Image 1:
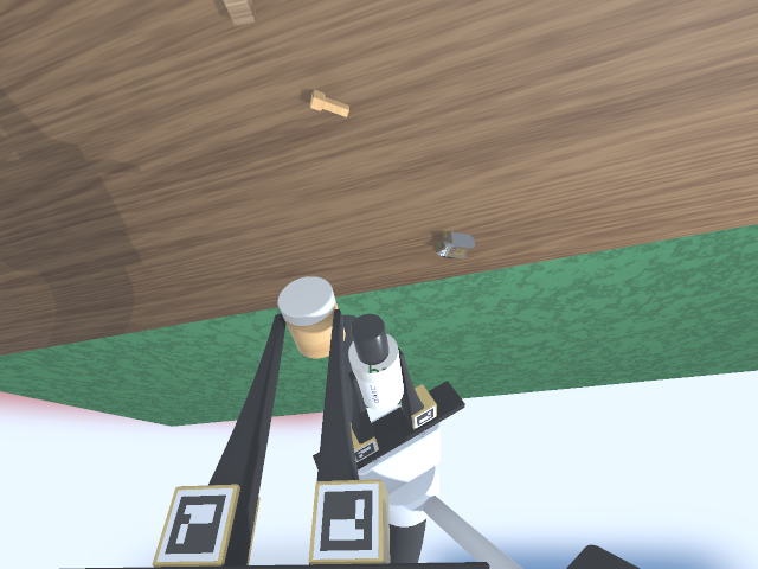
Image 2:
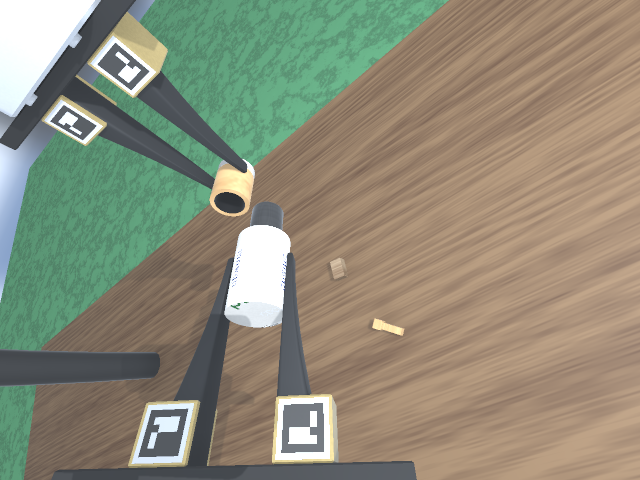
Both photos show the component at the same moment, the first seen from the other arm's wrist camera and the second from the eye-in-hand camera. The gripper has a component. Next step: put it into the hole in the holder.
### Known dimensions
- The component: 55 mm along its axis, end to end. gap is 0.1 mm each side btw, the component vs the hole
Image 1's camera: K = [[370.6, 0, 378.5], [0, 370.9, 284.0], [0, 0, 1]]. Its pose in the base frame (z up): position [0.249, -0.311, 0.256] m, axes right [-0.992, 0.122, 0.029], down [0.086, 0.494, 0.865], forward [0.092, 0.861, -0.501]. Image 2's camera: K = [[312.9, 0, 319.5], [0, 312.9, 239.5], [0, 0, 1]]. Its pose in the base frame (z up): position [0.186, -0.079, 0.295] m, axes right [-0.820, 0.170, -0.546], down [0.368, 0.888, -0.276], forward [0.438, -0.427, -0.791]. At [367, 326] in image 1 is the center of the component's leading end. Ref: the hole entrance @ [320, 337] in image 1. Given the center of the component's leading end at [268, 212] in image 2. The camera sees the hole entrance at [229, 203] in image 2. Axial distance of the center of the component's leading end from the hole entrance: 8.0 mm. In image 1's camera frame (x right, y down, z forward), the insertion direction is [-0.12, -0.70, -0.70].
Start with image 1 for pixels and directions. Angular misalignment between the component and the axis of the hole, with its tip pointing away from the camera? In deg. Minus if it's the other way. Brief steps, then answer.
Tip at [367, 326]
50 mm back along its center line: [380, 385]
If it were straight, that would be at [380, 385]
The difference has a component of 0.0 px nearer to the camera
At about 1.67 px/mm, that's 0.0 / 1.67 = 0.0 mm
Its back end leans asin(0.0 / 50) = 0° that way
So: 0
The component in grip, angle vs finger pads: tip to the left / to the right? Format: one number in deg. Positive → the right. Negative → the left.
0
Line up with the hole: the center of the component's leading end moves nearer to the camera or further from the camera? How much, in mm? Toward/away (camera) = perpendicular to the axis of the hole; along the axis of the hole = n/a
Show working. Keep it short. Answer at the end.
Image 1: tip at [367, 326], hole at [320, 337]
Image 2: tip at [268, 212], hole at [229, 203]
Let g be the gap along the axis, d the offset away from image 1's camera, and s the offset to the right in image 1
s ≈ 20.2 mm
In image 1 it looks 2.9 mm out along the axis: 0.64 g - 0.76 d + 0.08 s = 2.9
In image 2 it looks -0.2 mm out along the axis: 0.73 g + 0.53 d - 0.43 s = -0.2
Solving: g = 8.0 mm, d = 5.0 mm
So: Nearer, 5.0 mm
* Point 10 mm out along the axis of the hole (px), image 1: [326, 351]
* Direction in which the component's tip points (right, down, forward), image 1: [-0.12, -0.70, -0.70]
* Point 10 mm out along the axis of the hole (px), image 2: [226, 217]
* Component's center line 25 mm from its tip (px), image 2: [263, 252]
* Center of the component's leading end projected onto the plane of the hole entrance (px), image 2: [269, 200]
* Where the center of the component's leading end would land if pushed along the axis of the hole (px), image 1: [365, 314]
